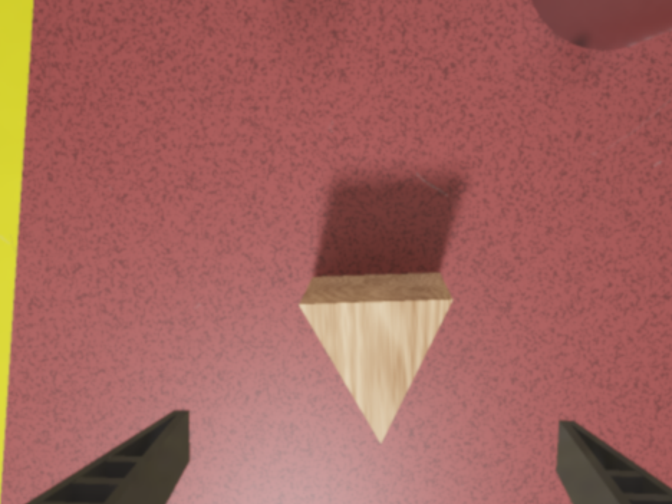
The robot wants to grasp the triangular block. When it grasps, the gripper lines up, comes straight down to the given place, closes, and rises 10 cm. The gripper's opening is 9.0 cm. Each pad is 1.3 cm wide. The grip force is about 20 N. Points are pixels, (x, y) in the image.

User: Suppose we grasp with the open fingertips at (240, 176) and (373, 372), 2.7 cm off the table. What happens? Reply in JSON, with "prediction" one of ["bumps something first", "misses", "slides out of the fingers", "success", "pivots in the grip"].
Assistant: {"prediction": "bumps something first"}
